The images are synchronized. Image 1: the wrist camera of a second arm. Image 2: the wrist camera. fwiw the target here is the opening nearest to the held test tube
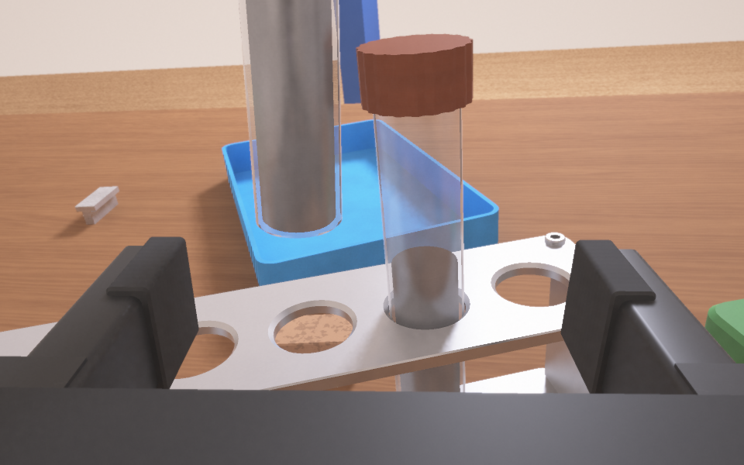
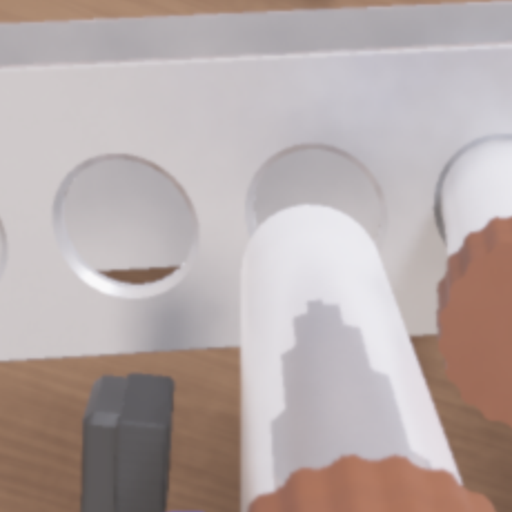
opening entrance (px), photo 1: [312, 324]
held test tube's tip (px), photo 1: [299, 222]
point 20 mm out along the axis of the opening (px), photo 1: [302, 261]
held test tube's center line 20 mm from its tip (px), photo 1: [295, 143]
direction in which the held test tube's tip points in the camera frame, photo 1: [-0.01, 0.92, 0.40]
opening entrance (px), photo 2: [316, 216]
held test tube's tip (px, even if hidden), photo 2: [312, 274]
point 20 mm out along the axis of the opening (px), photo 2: [310, 247]
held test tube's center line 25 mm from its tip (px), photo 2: [320, 318]
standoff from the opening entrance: 31.5 mm
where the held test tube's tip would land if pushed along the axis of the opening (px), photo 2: [321, 222]
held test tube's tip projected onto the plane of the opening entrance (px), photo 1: [315, 326]

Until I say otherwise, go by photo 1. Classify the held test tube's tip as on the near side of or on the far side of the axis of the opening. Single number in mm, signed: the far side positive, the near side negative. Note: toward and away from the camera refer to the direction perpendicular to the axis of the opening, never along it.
-1.0

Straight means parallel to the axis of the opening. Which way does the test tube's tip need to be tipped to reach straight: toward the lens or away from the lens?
Away from the lens, by 2°.

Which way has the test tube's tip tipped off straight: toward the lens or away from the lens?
Toward the lens, by 2°.

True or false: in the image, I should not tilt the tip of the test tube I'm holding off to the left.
True

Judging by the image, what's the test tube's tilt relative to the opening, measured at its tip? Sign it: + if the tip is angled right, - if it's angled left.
-6°

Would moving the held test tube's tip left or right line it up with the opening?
left

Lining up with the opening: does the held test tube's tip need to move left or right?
left
